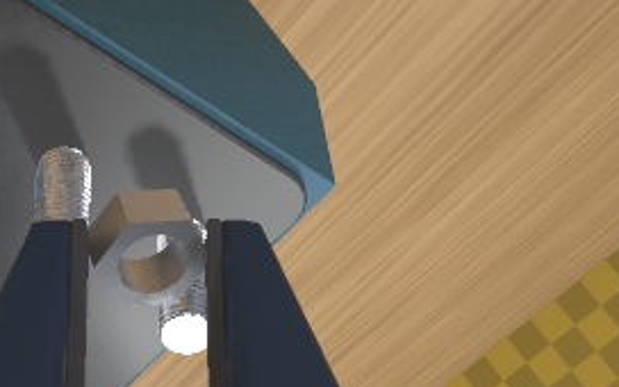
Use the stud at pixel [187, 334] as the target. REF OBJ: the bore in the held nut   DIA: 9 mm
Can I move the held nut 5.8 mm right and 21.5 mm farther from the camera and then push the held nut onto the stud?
No. Swing the held nut's tail end 13 deg left, pivoting on its leading end. Then make that move, and guide it straight on.

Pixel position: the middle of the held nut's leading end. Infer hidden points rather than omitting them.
[140, 231]

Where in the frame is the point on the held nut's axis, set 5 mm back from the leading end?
[150, 255]

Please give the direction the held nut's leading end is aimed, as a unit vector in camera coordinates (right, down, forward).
[-0.23, -0.63, 0.74]

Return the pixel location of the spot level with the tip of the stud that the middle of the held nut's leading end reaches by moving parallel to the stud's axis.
[141, 212]
